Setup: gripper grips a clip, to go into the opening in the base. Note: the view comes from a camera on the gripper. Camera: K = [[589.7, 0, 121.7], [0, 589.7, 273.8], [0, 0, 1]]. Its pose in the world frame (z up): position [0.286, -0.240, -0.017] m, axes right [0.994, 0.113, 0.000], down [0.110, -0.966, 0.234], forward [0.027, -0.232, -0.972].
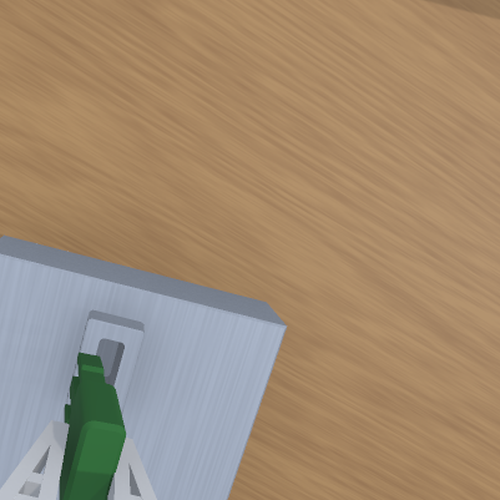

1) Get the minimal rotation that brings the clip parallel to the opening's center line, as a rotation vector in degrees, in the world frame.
[-1, -7, 0]
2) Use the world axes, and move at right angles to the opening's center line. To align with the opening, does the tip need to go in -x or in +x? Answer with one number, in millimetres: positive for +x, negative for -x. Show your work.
Move right ≈ 5.7 mm, along [1.00, -0.01, 0.00]
Move away from the camera ≈ -0.5 mm, along [-0.01, -1.00, 0.00]
x: 5.7 × 1.0 + -0.5 × -0.01 = 5.7 mm
Answer: 5.7
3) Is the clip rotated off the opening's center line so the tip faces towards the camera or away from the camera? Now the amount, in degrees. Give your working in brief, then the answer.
If it were straight, the clip would be seen about 24° from end-on
It's seen about 26° from end-on
Its back end leans 26 - 24 = 2° away from the camera, so its tip points towards the camera
Answer: Towards, 2 deg
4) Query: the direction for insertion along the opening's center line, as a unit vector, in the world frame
[0.00, 0.00, -1.00]
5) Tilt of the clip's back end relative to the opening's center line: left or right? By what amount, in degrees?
Right, 7 deg
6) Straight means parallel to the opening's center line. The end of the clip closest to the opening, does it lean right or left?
It leans left.
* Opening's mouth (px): (104, 373)
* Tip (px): (82, 383)
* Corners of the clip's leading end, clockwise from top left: (78, 352), (100, 356), (85, 413), (63, 410)
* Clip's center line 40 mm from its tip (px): (92, 470)
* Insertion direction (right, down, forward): [0.00, -0.23, 0.97]
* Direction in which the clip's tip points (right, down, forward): [-0.12, -0.26, 0.96]
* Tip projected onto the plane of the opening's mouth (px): (83, 373)
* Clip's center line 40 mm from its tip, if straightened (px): (68, 466)
